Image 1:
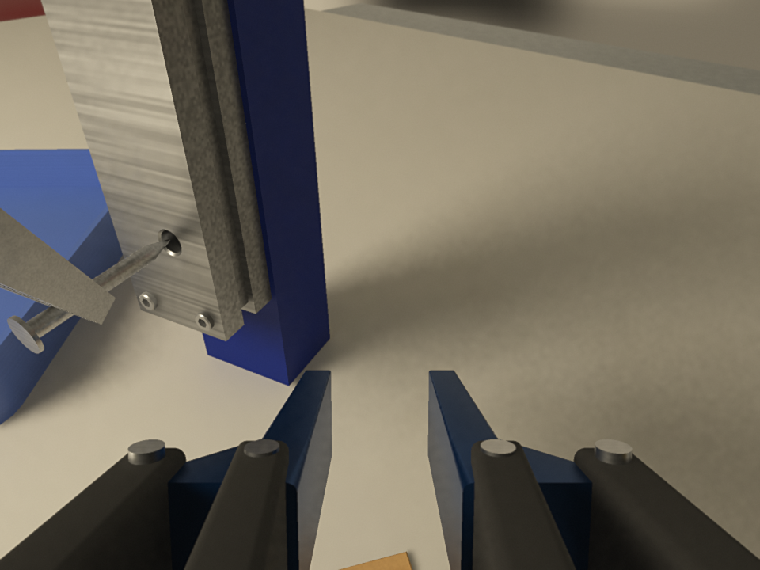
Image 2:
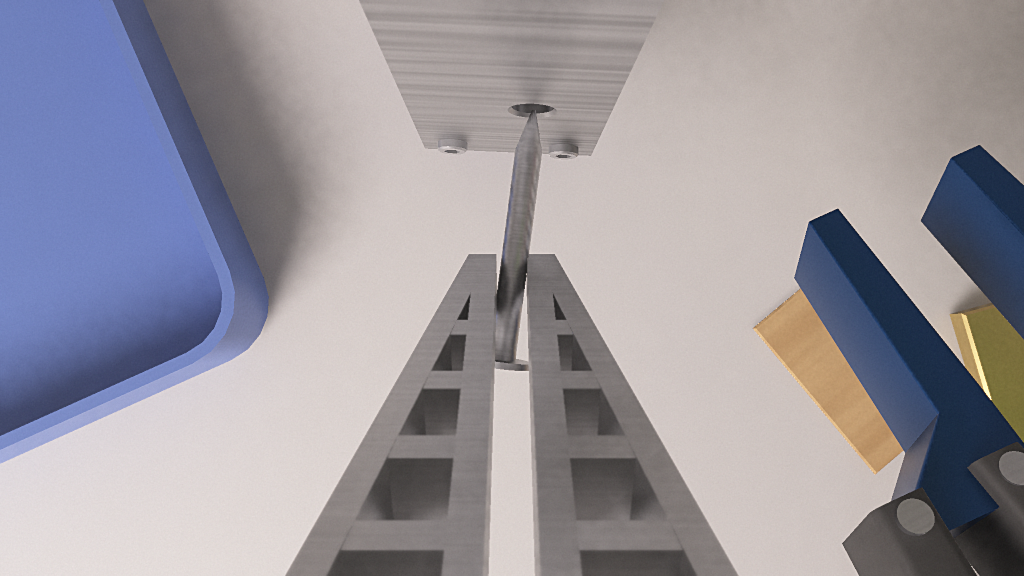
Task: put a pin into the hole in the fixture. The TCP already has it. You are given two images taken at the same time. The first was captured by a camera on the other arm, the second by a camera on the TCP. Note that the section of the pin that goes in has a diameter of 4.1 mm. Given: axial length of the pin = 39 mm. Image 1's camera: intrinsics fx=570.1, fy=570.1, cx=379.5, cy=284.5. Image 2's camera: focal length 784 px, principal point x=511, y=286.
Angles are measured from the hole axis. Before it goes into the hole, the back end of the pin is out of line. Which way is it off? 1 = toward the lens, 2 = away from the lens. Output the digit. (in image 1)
2

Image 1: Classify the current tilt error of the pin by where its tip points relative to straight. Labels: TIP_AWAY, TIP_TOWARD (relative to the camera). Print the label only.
TIP_TOWARD

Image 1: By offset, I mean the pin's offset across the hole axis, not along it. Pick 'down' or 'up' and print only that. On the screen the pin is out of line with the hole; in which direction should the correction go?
down

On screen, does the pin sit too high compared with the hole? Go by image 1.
Yes

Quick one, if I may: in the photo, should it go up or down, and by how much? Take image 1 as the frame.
Down, 0.7 mm

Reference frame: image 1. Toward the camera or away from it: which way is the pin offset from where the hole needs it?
Toward

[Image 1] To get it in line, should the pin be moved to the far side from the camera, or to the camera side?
To the far side from the camera, 0.7 mm.
